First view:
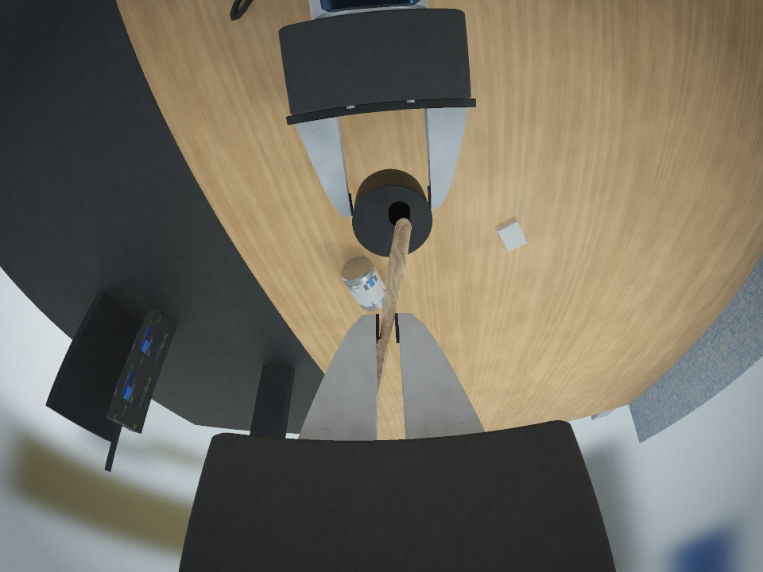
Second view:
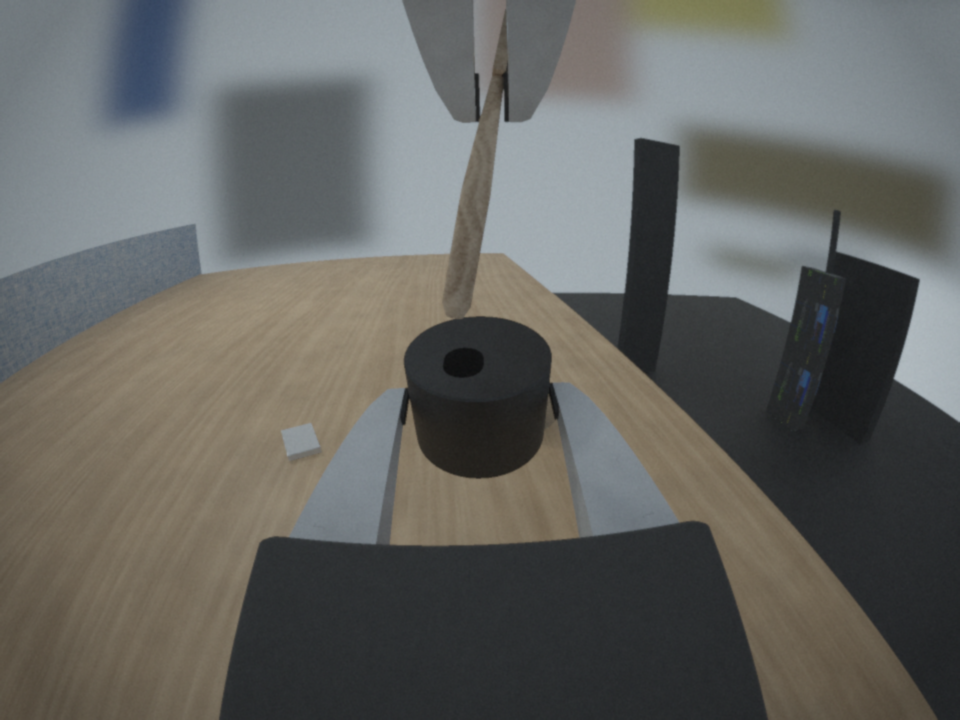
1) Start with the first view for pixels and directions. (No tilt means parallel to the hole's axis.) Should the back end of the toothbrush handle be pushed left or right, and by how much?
Right, 13.2°
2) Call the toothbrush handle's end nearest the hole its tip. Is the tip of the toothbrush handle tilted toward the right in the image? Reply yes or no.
yes
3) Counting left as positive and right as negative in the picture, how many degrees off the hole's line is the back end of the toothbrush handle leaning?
13.2°
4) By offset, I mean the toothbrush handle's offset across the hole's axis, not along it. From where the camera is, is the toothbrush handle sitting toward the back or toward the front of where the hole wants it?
front
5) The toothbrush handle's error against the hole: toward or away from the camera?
Toward
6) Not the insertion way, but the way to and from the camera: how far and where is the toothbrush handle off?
2 mm too close to the camera
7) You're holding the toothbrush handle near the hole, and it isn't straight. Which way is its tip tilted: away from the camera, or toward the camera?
toward
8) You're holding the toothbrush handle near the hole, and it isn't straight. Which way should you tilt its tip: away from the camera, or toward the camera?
away
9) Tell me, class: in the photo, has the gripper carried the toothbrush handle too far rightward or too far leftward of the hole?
It has carried it too far rightward.
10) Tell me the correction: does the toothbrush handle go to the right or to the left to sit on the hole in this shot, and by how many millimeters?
To the left, 2 millimeters
